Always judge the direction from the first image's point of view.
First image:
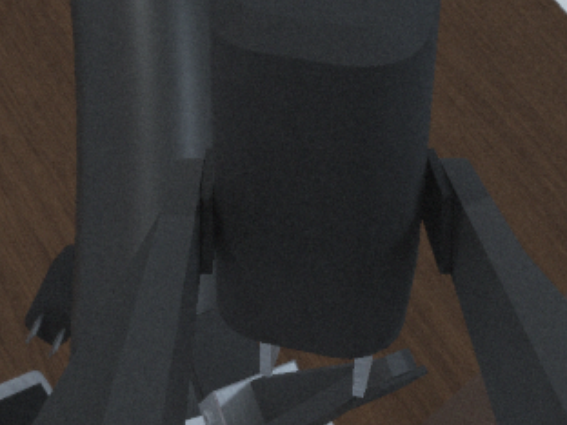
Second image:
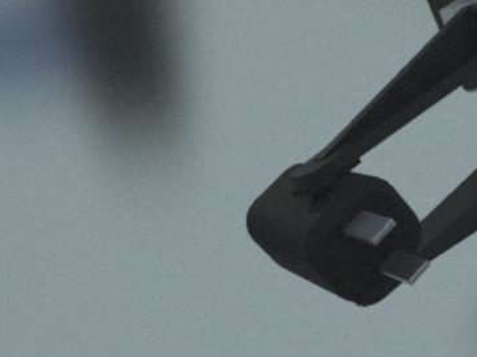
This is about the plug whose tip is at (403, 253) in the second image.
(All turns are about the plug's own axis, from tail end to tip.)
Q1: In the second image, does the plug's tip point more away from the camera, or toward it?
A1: Toward
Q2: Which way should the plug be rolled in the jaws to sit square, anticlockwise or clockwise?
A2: Anticlockwise
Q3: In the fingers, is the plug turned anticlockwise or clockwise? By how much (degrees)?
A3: 15.1° clockwise
